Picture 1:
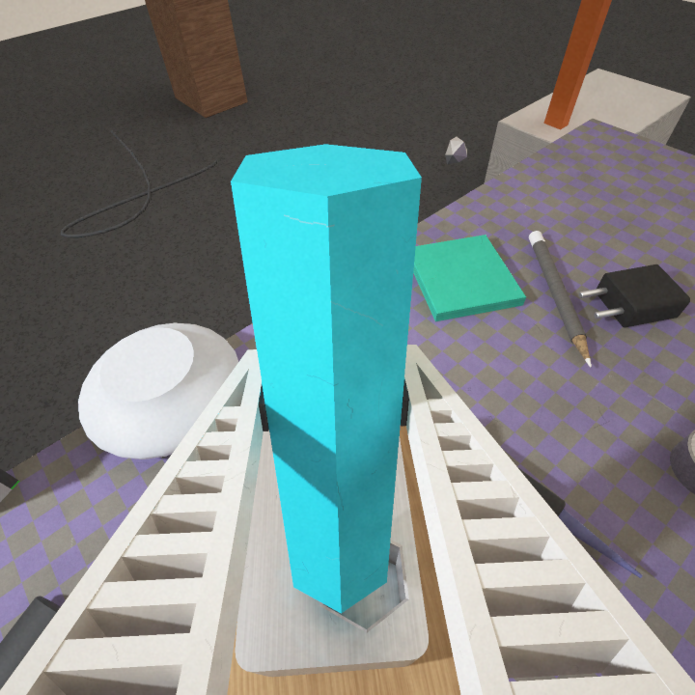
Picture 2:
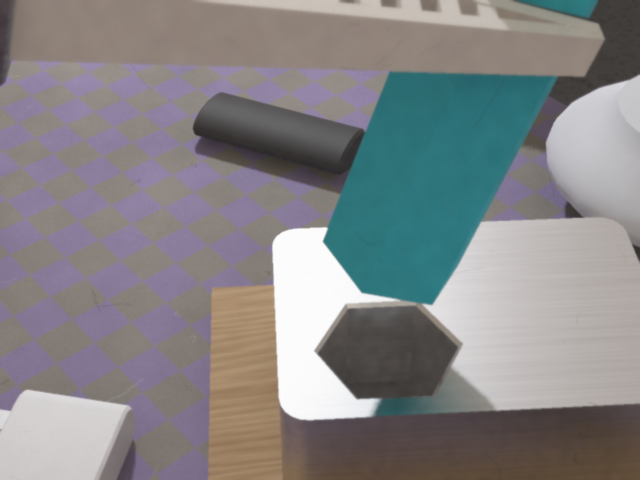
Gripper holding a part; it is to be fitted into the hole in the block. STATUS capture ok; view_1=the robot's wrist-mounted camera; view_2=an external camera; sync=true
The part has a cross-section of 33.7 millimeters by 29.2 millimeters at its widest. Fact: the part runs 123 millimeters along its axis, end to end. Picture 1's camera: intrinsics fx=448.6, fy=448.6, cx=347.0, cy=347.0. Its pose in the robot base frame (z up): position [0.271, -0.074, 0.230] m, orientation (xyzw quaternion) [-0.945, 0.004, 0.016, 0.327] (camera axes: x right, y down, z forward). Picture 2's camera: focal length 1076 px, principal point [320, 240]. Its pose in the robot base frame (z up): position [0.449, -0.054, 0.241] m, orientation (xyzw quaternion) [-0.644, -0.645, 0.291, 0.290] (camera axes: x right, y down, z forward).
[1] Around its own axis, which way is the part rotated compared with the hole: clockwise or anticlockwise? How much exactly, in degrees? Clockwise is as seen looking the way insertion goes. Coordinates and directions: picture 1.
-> 0.5 degrees clockwise

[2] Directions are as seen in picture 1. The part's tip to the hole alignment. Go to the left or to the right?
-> Right

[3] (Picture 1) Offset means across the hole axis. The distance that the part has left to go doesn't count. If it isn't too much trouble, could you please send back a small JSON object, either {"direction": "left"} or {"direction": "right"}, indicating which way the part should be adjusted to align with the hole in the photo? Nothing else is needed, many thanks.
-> {"direction": "right"}

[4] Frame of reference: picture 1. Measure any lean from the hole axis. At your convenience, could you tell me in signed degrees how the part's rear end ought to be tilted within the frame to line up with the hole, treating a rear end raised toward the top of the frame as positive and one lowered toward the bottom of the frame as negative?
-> -16.2°

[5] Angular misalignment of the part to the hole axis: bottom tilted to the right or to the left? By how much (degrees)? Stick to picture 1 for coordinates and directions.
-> 1.3 degrees left

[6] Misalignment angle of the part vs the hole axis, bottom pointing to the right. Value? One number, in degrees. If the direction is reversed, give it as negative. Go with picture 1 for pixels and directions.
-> -1.3
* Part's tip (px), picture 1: [339, 558]
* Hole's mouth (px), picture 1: [362, 574]
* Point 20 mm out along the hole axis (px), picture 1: [362, 561]
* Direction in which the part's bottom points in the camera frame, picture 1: [0.01, 0.81, 0.58]
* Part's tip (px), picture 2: [390, 254]
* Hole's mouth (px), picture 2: [388, 347]
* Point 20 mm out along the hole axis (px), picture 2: [392, 288]
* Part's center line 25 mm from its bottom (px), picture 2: [427, 174]
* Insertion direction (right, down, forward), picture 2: [0.00, 0.75, 0.66]
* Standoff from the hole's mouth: 2.38 cm
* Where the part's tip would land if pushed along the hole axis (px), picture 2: [386, 325]
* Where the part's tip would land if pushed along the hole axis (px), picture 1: [342, 574]

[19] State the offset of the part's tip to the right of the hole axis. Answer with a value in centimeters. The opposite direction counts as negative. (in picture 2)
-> -0.08
